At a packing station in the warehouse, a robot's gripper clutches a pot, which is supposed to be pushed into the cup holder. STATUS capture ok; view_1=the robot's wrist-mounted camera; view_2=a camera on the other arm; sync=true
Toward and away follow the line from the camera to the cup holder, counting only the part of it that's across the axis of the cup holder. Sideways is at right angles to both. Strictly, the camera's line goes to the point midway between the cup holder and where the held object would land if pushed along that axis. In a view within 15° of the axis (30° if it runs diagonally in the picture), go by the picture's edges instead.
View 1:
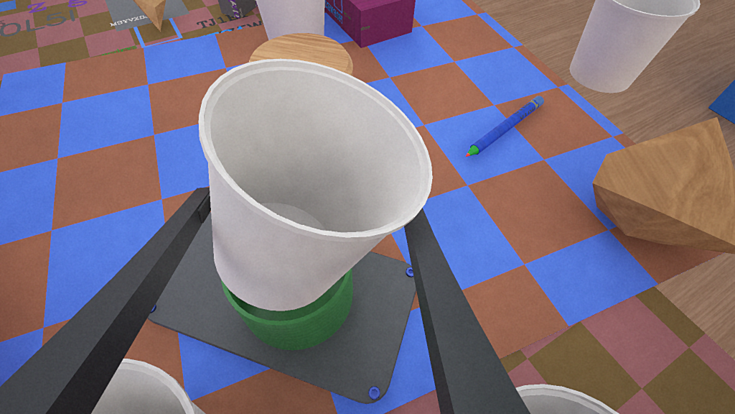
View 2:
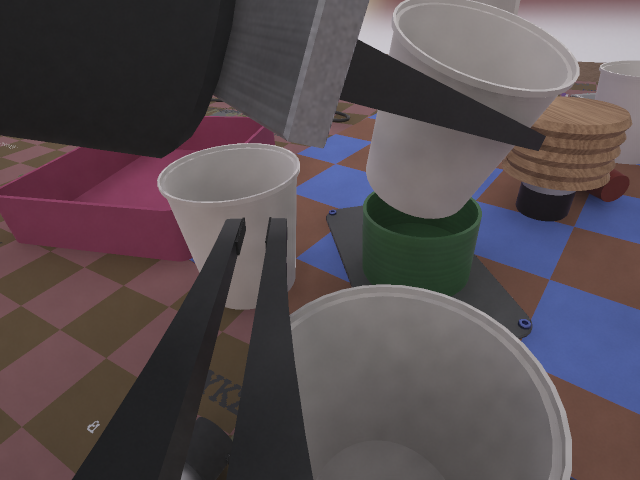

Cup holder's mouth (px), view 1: (287, 260)
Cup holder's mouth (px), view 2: (420, 207)
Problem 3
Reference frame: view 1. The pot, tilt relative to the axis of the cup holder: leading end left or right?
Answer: Left
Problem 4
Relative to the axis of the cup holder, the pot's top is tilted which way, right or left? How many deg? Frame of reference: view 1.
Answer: Right, 20 degrees
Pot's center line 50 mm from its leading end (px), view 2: (466, 76)
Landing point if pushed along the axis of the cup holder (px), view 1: (285, 270)
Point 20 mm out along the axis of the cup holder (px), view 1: (278, 236)
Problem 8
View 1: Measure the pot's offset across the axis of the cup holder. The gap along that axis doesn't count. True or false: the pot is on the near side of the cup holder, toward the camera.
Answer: True
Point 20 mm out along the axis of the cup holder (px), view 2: (424, 168)
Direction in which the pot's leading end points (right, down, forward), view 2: [-0.16, 0.61, 0.78]
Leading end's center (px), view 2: (416, 179)
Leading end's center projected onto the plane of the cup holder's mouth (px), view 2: (413, 209)
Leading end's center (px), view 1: (279, 251)
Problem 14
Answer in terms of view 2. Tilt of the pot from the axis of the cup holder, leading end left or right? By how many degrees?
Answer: Left, 16 degrees
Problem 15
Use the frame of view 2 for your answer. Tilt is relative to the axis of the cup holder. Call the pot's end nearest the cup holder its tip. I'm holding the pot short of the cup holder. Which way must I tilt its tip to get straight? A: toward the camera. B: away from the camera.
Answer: A
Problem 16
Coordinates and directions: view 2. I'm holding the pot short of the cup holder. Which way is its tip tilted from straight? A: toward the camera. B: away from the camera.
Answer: B
